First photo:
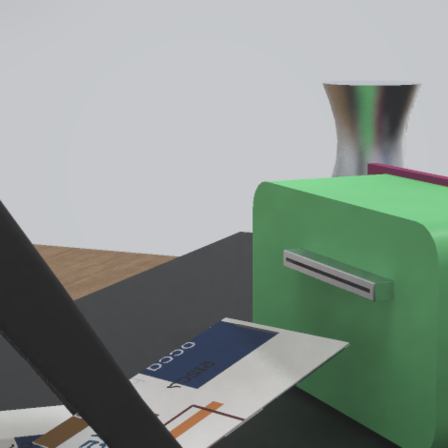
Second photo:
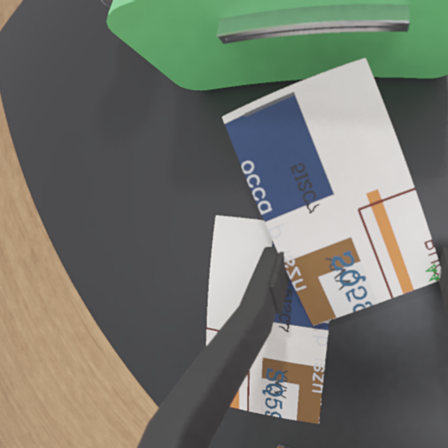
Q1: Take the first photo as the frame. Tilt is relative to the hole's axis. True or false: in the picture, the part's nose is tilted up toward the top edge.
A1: True

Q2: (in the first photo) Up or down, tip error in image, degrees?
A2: Up 21°

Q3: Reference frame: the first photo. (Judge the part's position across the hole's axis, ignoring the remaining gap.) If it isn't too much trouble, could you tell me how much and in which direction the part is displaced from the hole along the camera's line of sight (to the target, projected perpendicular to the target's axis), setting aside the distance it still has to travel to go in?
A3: 13.9 mm away from the camera

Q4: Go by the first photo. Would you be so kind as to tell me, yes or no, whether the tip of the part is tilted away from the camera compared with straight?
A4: Yes

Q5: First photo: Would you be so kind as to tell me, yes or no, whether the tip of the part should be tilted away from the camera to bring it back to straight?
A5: No

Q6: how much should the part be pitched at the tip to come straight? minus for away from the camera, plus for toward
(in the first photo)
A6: +16°

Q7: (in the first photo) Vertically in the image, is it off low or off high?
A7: Low
